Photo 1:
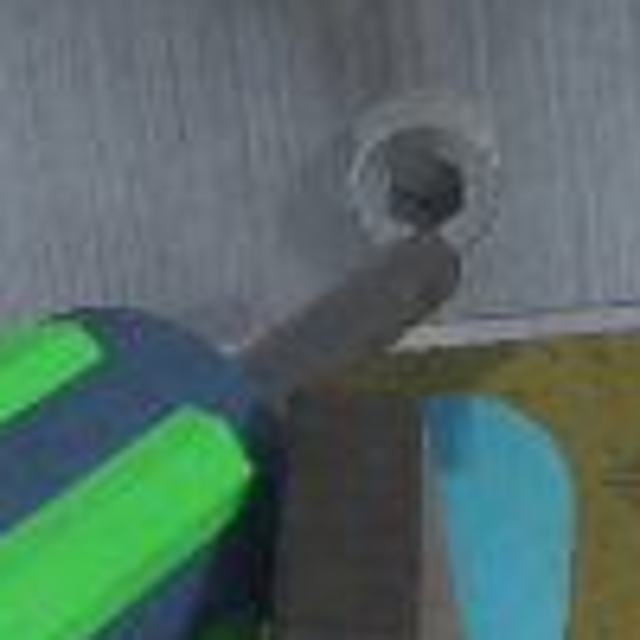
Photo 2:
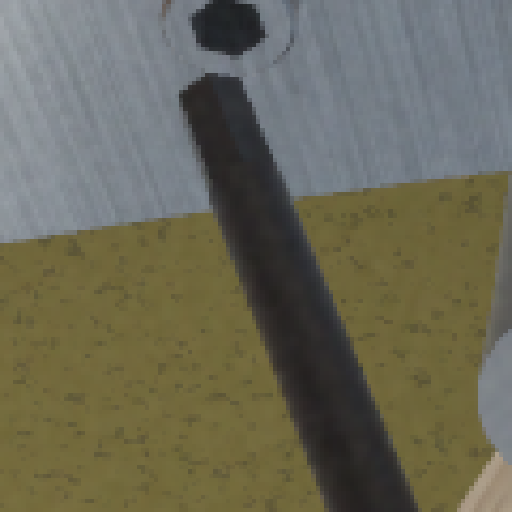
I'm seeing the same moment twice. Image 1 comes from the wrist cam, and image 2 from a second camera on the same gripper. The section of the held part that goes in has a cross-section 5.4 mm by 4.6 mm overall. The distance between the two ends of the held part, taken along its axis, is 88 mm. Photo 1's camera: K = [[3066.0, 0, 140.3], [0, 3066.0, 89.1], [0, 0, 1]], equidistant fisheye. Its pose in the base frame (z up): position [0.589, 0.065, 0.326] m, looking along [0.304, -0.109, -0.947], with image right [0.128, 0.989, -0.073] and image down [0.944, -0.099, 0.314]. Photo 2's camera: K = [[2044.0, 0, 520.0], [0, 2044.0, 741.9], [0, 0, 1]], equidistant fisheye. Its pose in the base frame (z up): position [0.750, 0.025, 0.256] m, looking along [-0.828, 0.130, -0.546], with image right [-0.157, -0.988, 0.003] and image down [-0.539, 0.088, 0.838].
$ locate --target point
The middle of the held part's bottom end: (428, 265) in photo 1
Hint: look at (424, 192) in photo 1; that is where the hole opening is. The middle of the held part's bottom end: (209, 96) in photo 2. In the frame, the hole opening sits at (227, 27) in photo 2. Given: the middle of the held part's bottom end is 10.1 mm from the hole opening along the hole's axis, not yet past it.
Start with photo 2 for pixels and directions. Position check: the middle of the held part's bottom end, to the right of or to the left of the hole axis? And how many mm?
left, 0.5 mm
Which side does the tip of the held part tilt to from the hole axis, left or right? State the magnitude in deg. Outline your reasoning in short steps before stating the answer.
Tip at (209, 96)
30 mm back along its center line: (331, 405)
If it were straight, that would be at (161, 400)
The difference has a component of 168.9 px right
At about 15.96 px/mm, that's 168.9 / 15.96 = 10.6 mm
Its rear end leans asin(10.6 / 30) = 21° that way, so its tip points left
So: left, 21°
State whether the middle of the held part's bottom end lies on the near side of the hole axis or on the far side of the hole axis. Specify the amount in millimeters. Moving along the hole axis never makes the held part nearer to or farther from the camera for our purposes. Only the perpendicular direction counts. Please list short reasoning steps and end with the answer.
Photo 2: tip at (209, 96), hole at (227, 27)
Photo 1: tip at (428, 265), hole at (424, 192)
Let g be the gap along the axis, d the offset away from photo 2's camera, and s the offset to the right in photo 2
s ≈ -0.5 mm
In photo 2 it looks 5.1 mm out along the axis: 0.61 g + 0.79 d = 5.1
In photo 1 it looks 4.8 mm out along the axis: 0.35 g - 0.89 d - 0.3 s = 4.8
Solving: g = 10.0 mm, d = -1.3 mm
So: near side, 1.3 mm
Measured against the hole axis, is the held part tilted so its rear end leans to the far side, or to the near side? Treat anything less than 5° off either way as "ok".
ok
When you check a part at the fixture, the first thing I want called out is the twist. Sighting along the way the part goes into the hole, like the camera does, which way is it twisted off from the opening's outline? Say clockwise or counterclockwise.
clockwise
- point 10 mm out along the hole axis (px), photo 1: (426, 245)
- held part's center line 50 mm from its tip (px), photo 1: (108, 505)
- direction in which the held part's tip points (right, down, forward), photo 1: [0.41, -0.19, 0.89]
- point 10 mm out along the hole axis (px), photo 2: (214, 109)
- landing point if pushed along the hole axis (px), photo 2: (223, 13)
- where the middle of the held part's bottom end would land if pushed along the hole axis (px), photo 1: (426, 210)
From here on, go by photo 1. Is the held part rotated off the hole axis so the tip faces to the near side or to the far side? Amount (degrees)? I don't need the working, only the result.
far side, 8°
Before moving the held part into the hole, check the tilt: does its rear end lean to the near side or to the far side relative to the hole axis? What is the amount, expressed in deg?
near side, 8°
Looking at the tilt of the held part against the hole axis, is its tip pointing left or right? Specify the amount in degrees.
right, 19°
